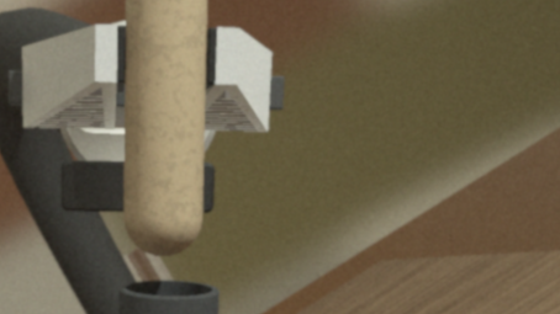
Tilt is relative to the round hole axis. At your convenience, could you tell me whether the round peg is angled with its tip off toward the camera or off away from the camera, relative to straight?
Toward
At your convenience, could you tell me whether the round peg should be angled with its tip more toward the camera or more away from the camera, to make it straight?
Away
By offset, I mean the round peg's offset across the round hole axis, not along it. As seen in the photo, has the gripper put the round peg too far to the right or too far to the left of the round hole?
It has put it too far to the left.
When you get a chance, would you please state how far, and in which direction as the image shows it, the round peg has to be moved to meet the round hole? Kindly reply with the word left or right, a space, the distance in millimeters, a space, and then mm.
right 1.7 mm
